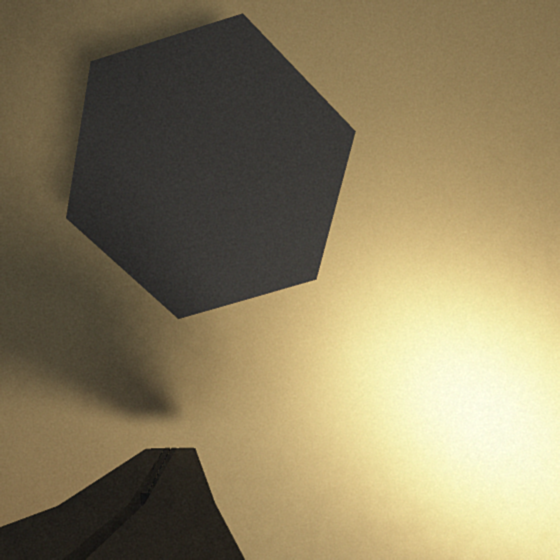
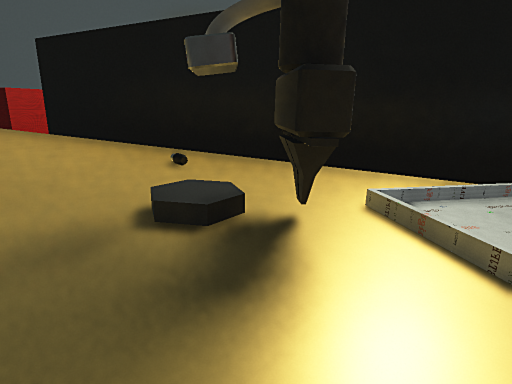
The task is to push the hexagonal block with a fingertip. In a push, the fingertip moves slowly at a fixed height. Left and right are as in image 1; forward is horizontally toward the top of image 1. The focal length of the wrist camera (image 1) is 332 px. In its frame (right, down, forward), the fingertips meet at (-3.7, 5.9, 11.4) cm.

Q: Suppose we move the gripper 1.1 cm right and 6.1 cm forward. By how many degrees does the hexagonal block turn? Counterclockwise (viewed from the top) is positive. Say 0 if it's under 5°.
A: 0

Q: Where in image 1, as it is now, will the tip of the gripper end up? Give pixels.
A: (197, 277)

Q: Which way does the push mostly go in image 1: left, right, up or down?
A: up

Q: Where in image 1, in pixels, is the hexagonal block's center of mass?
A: (214, 180)

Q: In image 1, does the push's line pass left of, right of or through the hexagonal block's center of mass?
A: Through it
